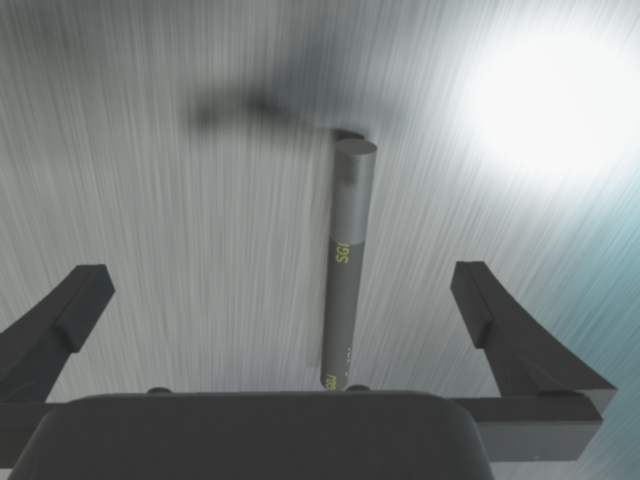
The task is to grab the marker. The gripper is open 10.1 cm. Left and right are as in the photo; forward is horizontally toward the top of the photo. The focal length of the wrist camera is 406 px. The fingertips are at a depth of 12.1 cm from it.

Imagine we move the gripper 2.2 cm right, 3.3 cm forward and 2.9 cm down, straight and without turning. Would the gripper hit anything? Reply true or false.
false

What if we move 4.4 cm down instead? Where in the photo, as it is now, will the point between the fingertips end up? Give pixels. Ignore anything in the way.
(289, 202)

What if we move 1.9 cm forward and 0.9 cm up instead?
(276, 240)

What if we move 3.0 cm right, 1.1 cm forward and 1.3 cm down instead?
(380, 221)

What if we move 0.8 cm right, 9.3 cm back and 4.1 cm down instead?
(313, 364)

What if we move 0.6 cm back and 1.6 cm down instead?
(286, 258)

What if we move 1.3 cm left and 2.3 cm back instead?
(247, 329)

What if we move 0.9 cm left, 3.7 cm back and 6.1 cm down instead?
(275, 254)

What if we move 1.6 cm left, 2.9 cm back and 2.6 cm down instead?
(248, 290)
